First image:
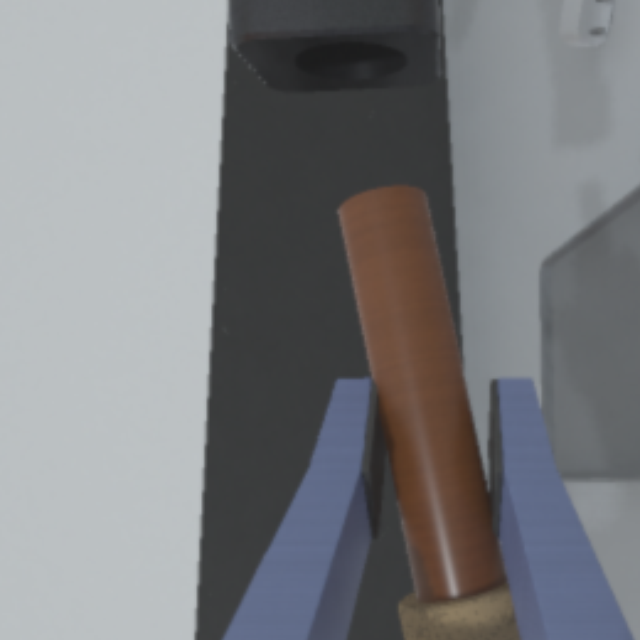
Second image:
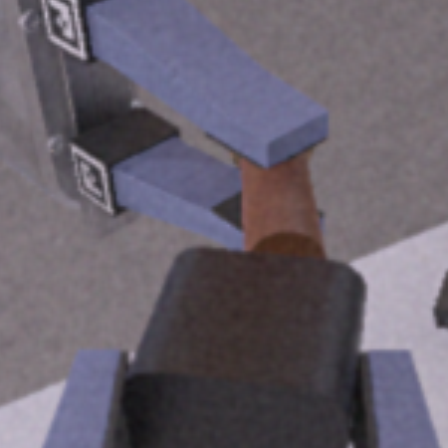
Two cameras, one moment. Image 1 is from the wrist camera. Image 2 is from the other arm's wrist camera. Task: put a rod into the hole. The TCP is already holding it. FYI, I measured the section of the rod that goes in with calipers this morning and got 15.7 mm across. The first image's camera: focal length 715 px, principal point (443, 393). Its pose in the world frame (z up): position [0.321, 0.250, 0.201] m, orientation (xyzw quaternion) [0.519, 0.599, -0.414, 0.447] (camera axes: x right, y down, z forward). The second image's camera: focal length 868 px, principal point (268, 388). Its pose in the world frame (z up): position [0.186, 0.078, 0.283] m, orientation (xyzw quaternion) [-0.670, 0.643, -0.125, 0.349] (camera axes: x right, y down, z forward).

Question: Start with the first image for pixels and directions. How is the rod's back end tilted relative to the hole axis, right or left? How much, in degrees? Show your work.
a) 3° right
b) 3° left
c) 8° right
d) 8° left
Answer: Tip at (382, 204)
50 mm back along its center line: (440, 484)
If it were straight, that would be at (397, 481)
The difference has a component of 40.6 px right
At about 5.62 px/mm, that's 40.6 / 5.62 = 7.2 mm
Its back end leans asin(7.2 / 50) = 8° that way, so its tip points left
Final answer: c
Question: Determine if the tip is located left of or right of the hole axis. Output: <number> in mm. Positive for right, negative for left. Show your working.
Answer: Tip at (382, 204), hole at (351, 62)
Gap along the axis ≈ 23.8 mm
Pushed straight in, it lands at (375, 62)
Its miss has a component of 23.5 px right
Scale that way ≈ 5.86 px/mm
Offset = 23.5 / 5.86 = 4.0 mm
Final answer: +4.0
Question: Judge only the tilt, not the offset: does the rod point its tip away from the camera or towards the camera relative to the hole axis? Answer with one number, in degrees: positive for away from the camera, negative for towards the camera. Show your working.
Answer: If it were straight, the rod would be seen about 83° from end-on
It's seen about 70° from end-on
Its back end leans 83 - 70 = 13° towards the camera, so its tip points away from the camera
Final answer: +13
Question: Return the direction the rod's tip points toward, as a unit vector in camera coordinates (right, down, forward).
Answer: [-0.21, -0.98, 0.08]
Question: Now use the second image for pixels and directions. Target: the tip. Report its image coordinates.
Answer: (286, 270)
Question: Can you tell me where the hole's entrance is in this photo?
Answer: (259, 339)
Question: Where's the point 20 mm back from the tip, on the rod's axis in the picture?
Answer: (281, 223)
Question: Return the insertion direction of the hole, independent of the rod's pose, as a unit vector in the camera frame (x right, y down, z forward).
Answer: [-0.17, 0.70, -0.69]
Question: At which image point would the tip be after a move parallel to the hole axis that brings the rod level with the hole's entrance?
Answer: (264, 357)
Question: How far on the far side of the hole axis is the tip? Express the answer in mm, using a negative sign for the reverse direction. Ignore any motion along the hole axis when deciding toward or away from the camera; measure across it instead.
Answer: +3.7
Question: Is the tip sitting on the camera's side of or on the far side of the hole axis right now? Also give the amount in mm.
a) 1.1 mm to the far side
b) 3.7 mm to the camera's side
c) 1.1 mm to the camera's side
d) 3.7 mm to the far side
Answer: d
